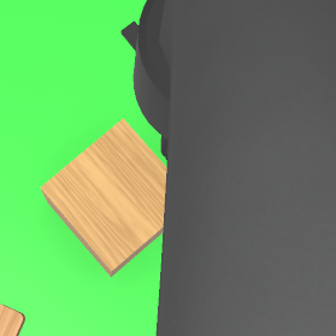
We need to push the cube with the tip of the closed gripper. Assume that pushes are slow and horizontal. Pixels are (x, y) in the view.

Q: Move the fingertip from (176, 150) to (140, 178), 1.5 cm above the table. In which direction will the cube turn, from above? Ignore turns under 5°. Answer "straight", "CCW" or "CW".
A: straight
